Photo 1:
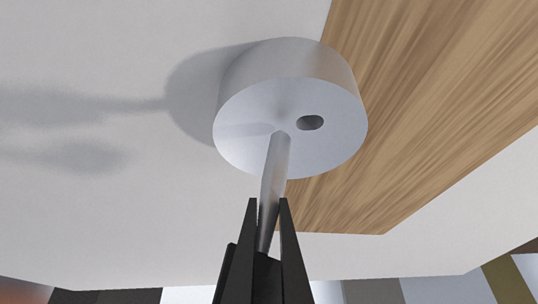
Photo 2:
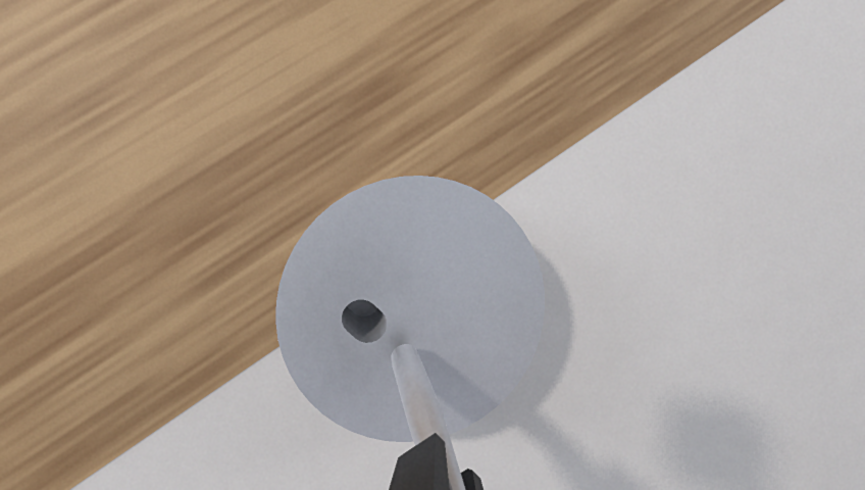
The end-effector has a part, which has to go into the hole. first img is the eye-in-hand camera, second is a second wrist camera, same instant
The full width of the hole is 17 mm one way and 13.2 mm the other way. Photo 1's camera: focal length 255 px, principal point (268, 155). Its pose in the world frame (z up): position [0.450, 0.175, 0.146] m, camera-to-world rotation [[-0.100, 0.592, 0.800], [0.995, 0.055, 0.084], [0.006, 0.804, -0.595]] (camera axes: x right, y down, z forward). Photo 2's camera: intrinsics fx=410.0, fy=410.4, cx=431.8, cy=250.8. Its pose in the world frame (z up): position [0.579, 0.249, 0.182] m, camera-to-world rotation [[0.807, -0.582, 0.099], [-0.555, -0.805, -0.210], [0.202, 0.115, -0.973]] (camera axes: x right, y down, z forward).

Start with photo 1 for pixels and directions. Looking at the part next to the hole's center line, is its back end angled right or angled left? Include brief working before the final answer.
Leading end at (282, 134)
50 mm back along its center line: (269, 207)
If it were straight, that would be at (286, 212)
The difference has a component of 15.3 px left
At about 2.08 px/mm, that's 15.3 / 2.08 = 7.4 mm
Its back end leans asin(7.4 / 50) = 9° that way, so its leading end points right
Final answer: Left
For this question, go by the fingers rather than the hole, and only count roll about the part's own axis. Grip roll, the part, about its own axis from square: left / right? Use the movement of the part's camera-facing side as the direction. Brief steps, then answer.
Across its leading end, its midline runs from (276, 131) to (287, 137)
Square in the fingers, that would run from (275, 133) to (288, 135)
So it's rolled about 31° right
Final answer: Right
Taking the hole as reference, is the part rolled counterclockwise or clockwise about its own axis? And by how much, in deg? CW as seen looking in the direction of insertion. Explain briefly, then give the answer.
Across its leading end, its midline runs from (276, 131) to (287, 137)
Matched to the hole, that would run from (275, 133) to (288, 134)
So it's rolled about 35° clockwise
Final answer: 35° clockwise
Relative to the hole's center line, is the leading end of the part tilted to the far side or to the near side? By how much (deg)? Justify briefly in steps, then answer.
If it were straight, the part would be seen about 49° from end-on
It's seen about 44° from end-on
Its back end leans 49 - 44 = 5° to the near side, so its leading end points to the far side
Final answer: 5° to the far side
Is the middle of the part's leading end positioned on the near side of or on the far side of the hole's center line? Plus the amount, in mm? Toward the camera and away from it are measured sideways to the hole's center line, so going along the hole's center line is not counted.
0.3 mm to the far side
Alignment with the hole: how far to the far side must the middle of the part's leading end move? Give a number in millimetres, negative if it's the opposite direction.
-0.3
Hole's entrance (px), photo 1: (309, 123)
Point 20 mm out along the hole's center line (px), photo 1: (313, 148)
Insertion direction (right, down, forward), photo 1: [-0.01, -0.80, 0.59]
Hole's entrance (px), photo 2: (364, 321)
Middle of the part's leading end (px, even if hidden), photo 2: (403, 355)
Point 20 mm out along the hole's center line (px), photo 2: (367, 339)
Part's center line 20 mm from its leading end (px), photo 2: (415, 389)
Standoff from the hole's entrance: 6.6 mm
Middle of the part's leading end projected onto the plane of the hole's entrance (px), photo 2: (401, 348)
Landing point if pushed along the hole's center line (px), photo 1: (281, 126)
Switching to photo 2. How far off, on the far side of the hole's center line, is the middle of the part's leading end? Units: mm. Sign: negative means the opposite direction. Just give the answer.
13.8
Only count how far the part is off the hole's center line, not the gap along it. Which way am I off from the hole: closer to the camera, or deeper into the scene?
Deeper into the scene.
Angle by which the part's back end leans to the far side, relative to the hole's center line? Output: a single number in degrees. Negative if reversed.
10
